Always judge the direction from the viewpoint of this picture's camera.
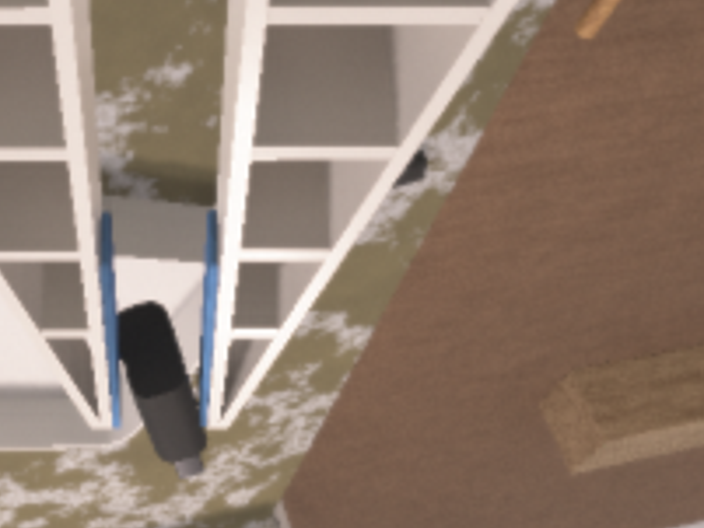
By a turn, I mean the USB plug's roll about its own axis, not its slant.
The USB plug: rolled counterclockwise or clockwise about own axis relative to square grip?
Counterclockwise

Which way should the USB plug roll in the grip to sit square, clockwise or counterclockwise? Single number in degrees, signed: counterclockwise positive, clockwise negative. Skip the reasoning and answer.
-15
